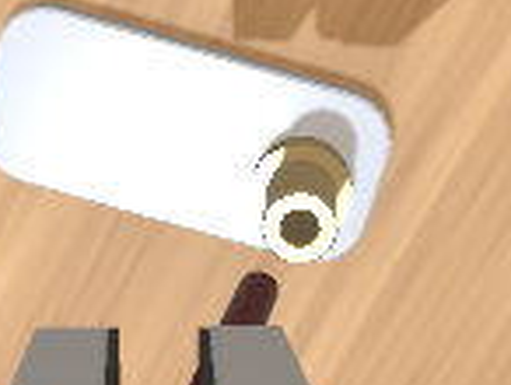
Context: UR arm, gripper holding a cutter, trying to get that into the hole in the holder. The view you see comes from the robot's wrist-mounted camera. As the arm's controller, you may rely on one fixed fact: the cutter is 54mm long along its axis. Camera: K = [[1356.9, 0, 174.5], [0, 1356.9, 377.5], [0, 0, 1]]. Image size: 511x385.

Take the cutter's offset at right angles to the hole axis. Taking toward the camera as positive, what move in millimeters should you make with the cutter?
-3.4 mm
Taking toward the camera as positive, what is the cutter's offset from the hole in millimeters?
3.4 mm
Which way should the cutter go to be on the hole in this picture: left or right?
right
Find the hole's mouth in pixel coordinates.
(299, 228)
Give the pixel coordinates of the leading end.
(259, 288)
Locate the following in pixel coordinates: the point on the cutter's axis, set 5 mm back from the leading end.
(250, 306)
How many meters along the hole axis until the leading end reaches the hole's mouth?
0.0307 m
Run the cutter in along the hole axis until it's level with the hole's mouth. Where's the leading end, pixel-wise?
(268, 200)
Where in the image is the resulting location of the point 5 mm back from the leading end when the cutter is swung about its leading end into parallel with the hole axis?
(257, 306)
